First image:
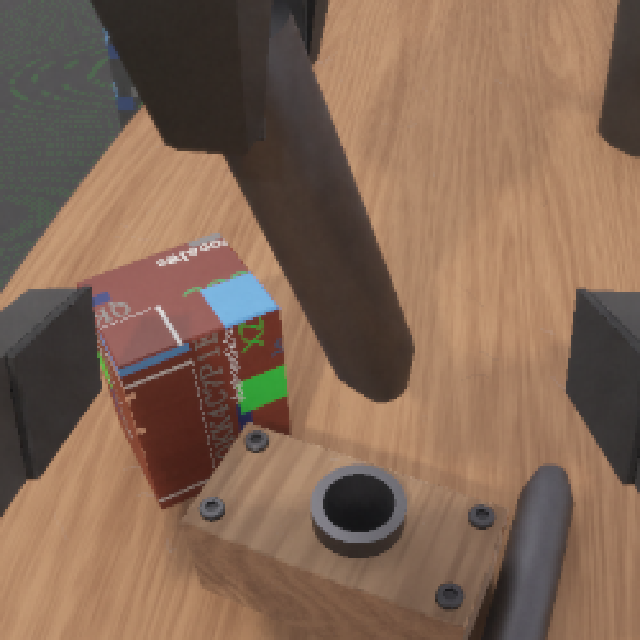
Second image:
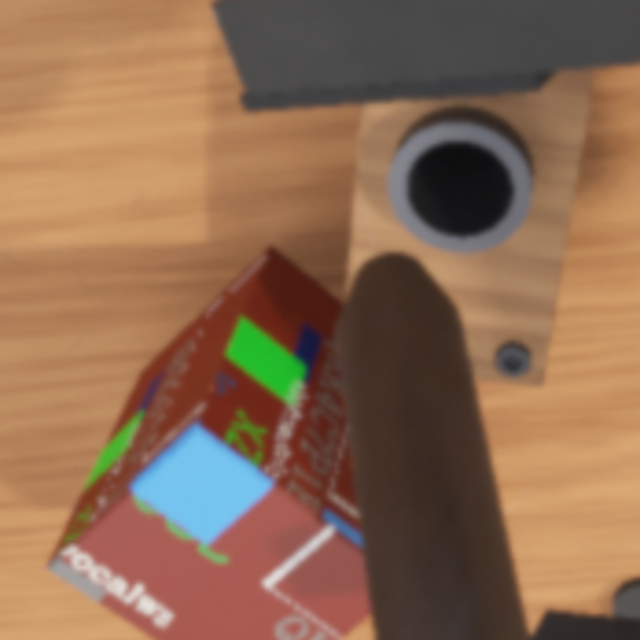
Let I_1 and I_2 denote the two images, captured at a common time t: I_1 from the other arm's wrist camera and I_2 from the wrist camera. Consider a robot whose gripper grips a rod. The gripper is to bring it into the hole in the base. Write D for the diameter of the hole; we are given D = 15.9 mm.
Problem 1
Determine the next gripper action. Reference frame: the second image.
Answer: Tilt the rod's tail end 15 degrees left and 10 degrees closer to the camera, pivoting on its tip. Move the rod 6.5 mm right and 2.1 mm farther from the camera. Then push it straight in.
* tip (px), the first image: [385, 382]
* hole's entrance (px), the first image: [358, 502]
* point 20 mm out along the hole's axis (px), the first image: [359, 444]
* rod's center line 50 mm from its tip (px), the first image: [301, 190]
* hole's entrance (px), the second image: [460, 189]
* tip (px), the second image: [390, 279]
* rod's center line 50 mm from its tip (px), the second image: [446, 604]
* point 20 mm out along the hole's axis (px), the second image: [447, 256]
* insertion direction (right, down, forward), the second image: [0.00, -0.50, 0.87]
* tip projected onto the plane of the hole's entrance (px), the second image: [419, 167]
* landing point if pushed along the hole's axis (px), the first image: [380, 485]

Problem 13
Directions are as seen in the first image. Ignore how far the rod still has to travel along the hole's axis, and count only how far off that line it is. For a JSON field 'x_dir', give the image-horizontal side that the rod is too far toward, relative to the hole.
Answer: right

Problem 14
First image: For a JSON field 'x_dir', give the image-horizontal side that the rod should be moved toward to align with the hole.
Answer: left
